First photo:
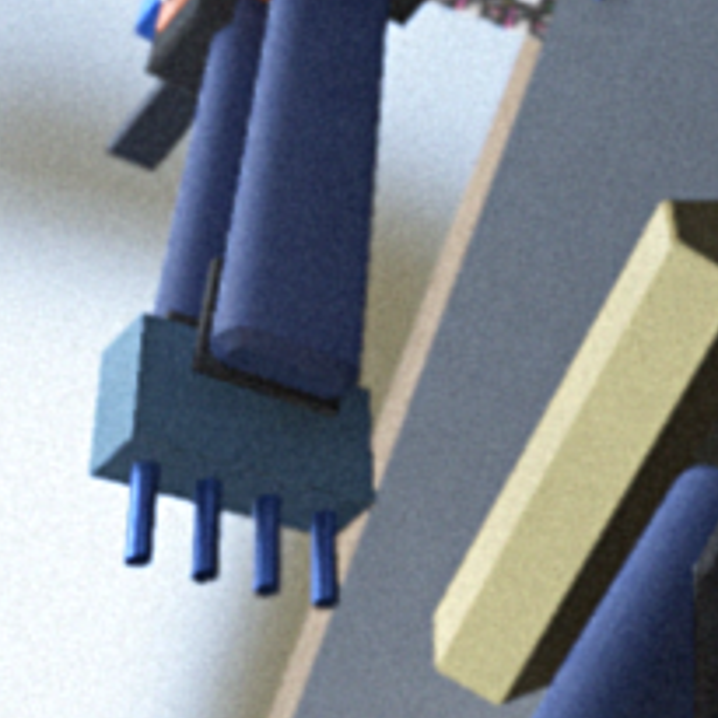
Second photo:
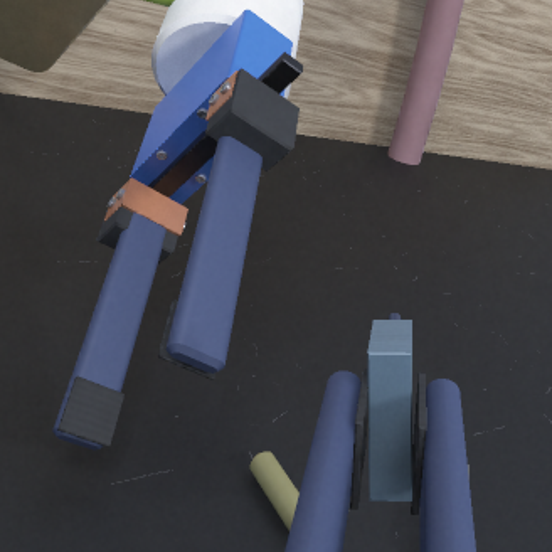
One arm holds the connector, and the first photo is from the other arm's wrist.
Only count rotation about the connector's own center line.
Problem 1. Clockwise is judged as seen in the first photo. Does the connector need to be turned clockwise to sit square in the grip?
No
